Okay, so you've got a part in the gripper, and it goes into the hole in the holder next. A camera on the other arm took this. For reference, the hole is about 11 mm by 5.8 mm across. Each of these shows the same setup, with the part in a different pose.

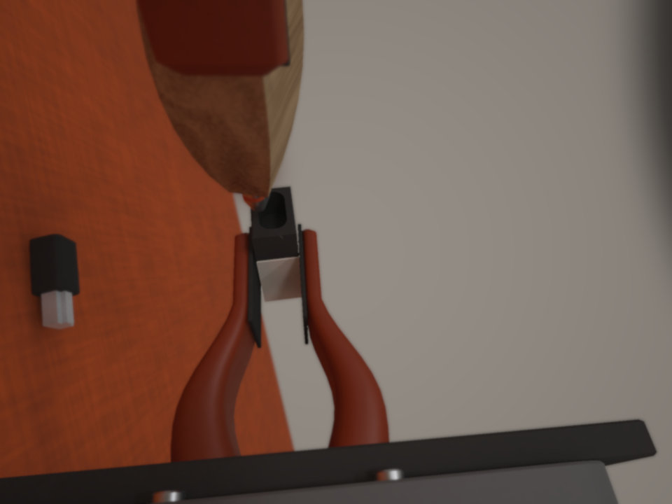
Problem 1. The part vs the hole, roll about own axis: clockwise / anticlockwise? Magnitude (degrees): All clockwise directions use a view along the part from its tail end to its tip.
clockwise, 19.2°

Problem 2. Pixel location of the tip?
(261, 201)

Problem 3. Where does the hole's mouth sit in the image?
(271, 209)

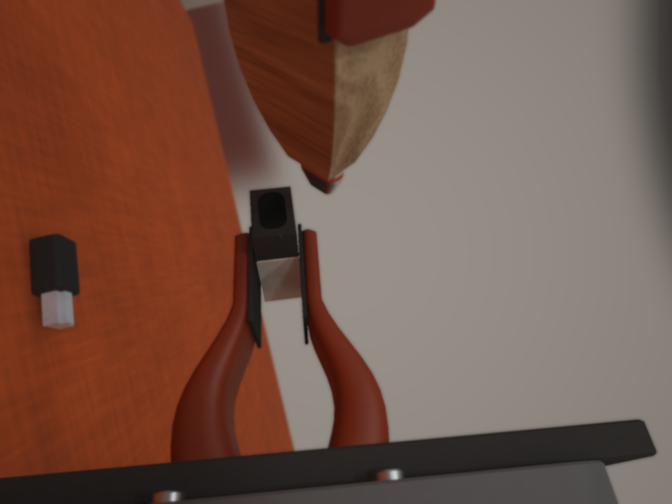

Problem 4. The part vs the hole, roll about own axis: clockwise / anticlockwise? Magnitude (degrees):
anticlockwise, 38.0°

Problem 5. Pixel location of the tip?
(322, 186)

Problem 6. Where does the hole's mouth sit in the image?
(271, 209)

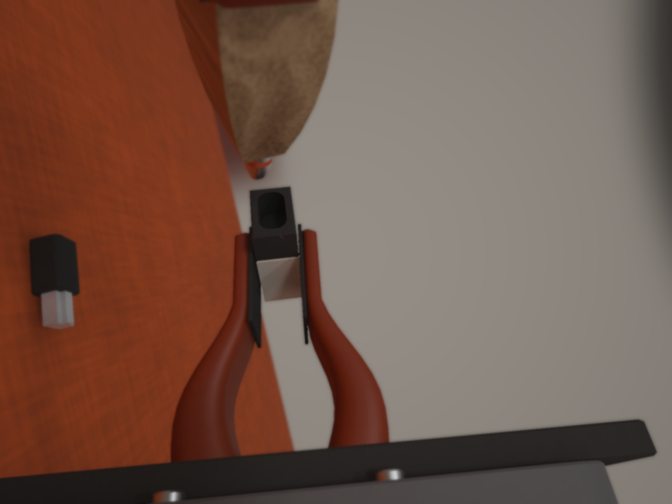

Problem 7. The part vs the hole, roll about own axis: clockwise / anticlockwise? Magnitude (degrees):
anticlockwise, 19.0°

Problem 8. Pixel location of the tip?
(254, 169)

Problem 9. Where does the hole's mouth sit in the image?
(271, 209)

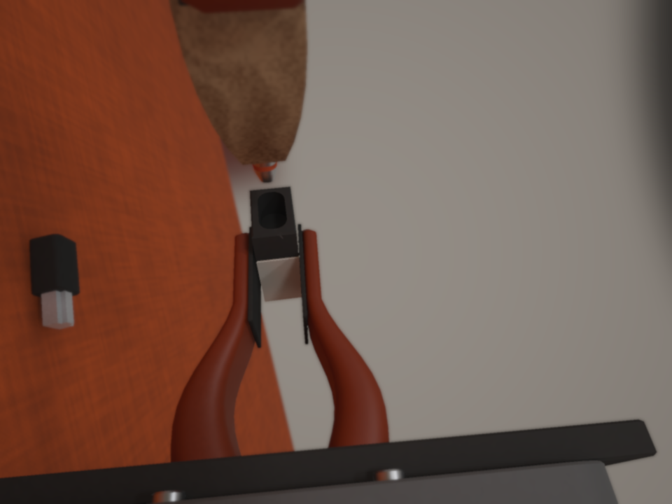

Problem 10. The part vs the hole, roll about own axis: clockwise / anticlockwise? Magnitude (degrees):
0.0°

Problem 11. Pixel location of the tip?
(266, 172)

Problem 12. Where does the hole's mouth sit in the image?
(271, 209)

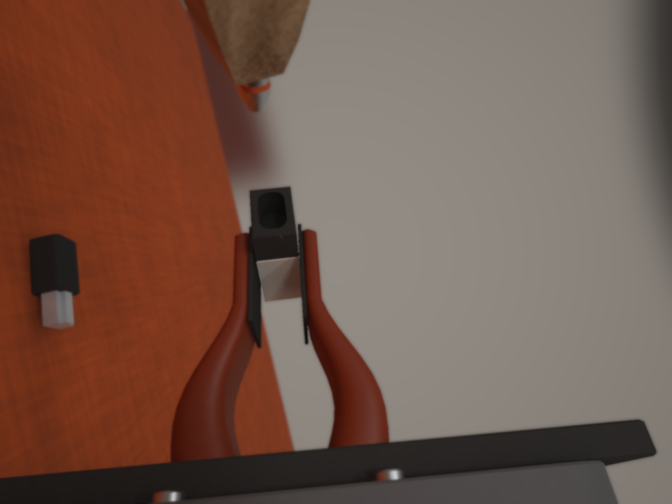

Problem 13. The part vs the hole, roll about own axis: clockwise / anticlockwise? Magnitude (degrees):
anticlockwise, 19.8°

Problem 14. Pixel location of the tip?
(253, 102)

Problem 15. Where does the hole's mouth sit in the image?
(271, 209)

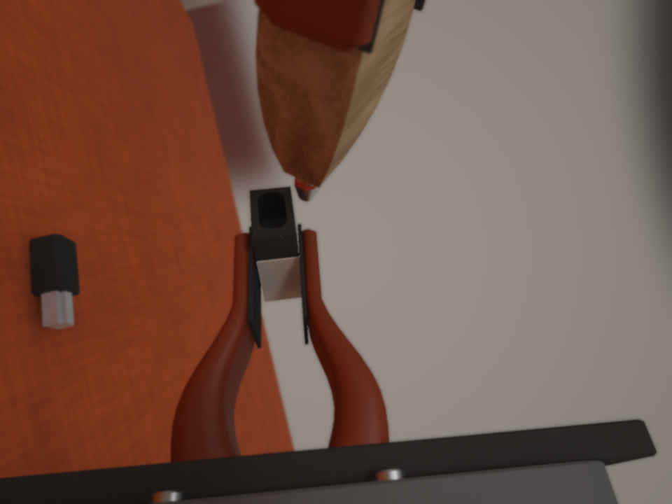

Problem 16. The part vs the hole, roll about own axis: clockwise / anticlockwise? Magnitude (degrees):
clockwise, 33.8°

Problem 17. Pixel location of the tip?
(309, 193)

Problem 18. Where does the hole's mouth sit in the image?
(271, 209)

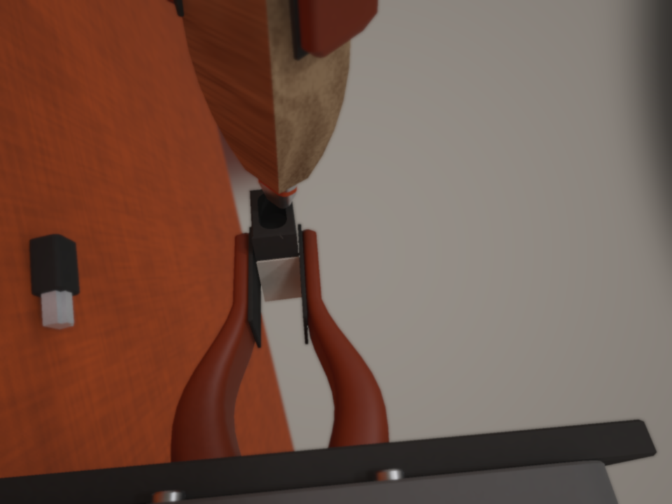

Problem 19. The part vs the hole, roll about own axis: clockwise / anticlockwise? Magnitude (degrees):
anticlockwise, 35.7°

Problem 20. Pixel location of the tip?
(278, 200)

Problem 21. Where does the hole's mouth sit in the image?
(271, 209)

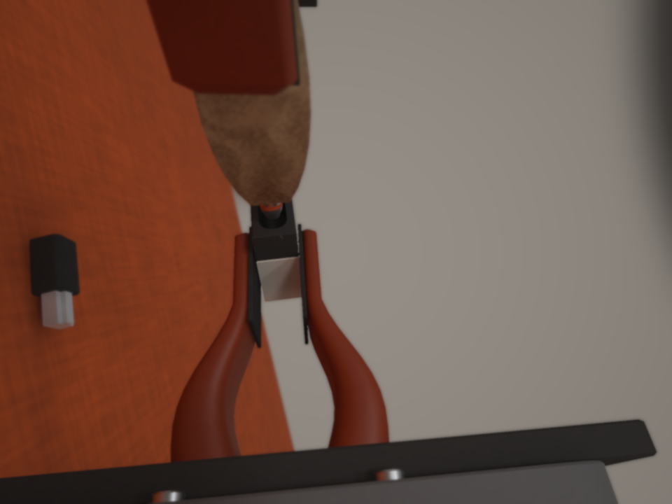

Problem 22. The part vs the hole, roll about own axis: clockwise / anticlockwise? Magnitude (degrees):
0.0°

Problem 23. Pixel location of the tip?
(272, 209)

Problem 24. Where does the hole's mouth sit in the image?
(271, 209)
